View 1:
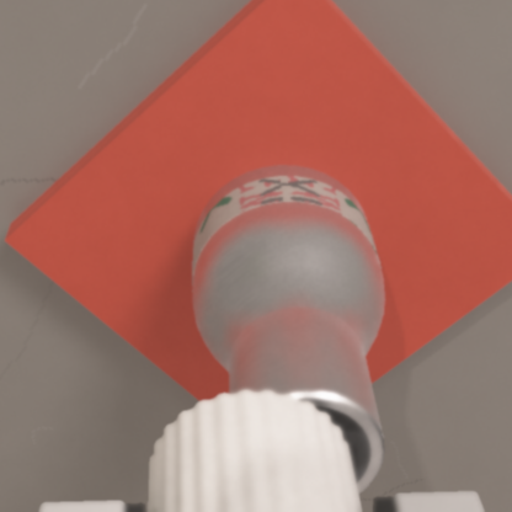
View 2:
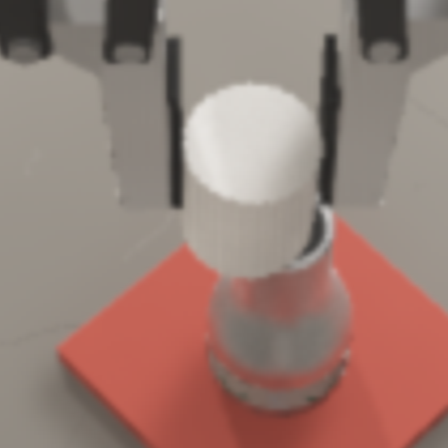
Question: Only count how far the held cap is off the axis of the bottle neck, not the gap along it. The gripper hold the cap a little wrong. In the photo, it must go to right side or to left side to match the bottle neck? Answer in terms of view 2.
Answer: Right side
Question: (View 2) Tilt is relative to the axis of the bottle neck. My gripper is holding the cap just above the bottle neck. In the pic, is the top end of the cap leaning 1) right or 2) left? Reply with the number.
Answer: 1
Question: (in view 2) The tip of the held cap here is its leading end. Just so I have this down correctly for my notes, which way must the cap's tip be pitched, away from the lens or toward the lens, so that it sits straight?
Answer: Toward
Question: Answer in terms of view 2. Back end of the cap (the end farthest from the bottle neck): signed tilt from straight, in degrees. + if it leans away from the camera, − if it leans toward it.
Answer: -2°
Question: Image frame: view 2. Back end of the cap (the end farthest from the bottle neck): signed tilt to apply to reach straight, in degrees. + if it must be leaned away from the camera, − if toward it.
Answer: 2°
